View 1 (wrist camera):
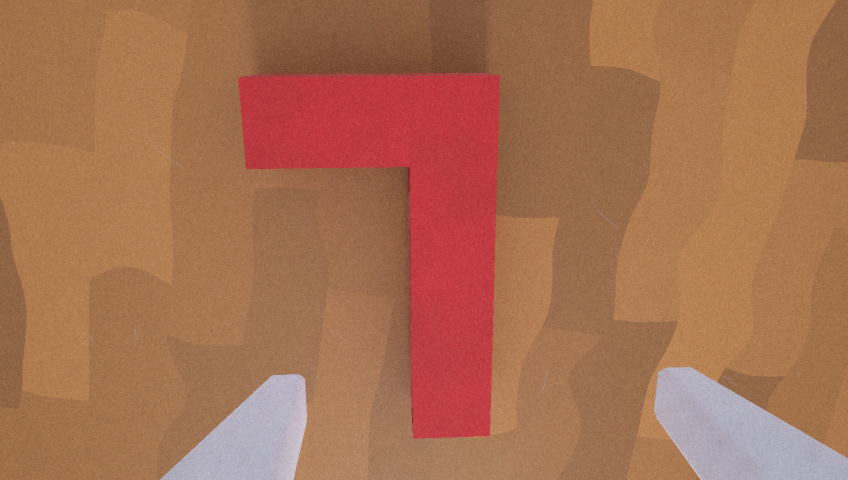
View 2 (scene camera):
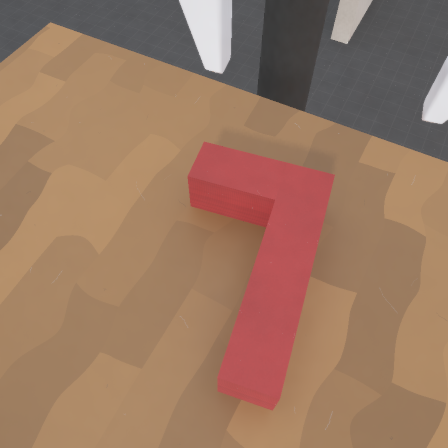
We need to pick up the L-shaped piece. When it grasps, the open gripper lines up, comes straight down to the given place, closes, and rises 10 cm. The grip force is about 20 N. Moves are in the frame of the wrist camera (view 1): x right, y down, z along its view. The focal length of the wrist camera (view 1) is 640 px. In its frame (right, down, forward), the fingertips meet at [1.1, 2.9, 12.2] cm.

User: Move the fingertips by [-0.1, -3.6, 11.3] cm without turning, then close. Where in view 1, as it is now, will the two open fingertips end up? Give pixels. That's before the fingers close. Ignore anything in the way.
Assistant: [361, 223] and [543, 222]

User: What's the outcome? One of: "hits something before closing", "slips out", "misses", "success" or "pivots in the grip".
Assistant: success

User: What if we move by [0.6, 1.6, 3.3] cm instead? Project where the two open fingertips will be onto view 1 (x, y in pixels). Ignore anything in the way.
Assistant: [356, 431] and [631, 425]

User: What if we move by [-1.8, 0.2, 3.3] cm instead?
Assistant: [255, 374] and [533, 368]

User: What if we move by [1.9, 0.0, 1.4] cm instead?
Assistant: [408, 382] and [722, 376]

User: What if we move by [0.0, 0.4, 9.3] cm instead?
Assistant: [357, 341] and [556, 338]

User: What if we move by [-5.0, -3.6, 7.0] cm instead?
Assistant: [181, 217] and [407, 216]

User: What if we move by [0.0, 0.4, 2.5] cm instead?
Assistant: [326, 388] and [616, 382]

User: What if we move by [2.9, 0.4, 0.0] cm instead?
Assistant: [460, 418] and [806, 410]
